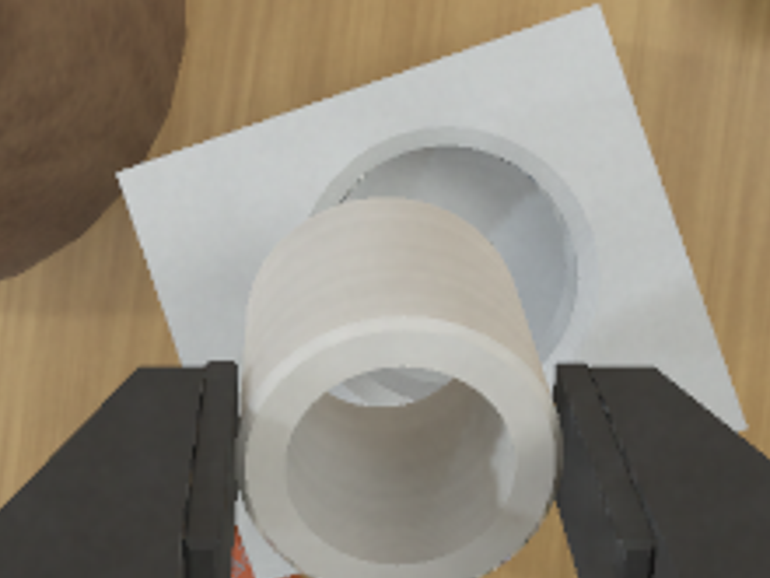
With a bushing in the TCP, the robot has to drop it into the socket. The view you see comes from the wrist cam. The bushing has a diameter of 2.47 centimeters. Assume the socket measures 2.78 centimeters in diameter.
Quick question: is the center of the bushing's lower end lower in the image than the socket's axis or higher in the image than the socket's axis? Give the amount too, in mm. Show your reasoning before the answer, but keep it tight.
Leading end at (382, 323), socket at (446, 277)
Gap along the axis ≈ 21.0 mm
Pushed straight in, it lands at (389, 296)
Its miss has a component of 20.2 px down in the image
Scale that way ≈ 9.47 px/mm
Offset = 20.2 / 9.47 = 2.1 mm
So: 2.1 mm lower
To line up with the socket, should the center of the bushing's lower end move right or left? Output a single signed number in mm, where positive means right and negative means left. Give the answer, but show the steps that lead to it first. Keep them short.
Leading end at (382, 323), socket at (446, 277)
Gap along the axis ≈ 21.0 mm
Pushed straight in, it lands at (389, 296)
Its miss has a component of 57.2 px left
Scale that way ≈ 9.5 px/mm
Offset = 57.2 / 9.5 = 6.0 mm
So: +6.0
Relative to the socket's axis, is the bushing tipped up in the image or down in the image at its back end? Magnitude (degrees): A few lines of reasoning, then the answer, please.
Leading end at (382, 323)
20 mm back along its center line: (397, 445)
If it were straight, that would be at (373, 359)
The difference has a component of 89.5 px down in the image
At about 13.08 px/mm, that's 89.5 / 13.08 = 6.8 mm
Its back end leans asin(6.8 / 20) = 20° that way, so its leading end points up in the image
So: 20° down
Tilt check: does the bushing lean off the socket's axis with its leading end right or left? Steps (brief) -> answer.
Leading end at (382, 323)
20 mm back along its center line: (397, 445)
If it were straight, that would be at (373, 359)
The difference has a component of 23.3 px right
At about 13.11 px/mm, that's 23.3 / 13.11 = 1.8 mm
Its back end leans asin(1.8 / 20) = 5° that way, so its leading end points left
So: Left
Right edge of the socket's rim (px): (580, 278)
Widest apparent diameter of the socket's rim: 265 px
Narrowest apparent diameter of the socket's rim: 260 px
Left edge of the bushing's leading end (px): (246, 327)
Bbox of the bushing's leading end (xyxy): [246, 197, 518, 441]
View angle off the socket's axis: 6°
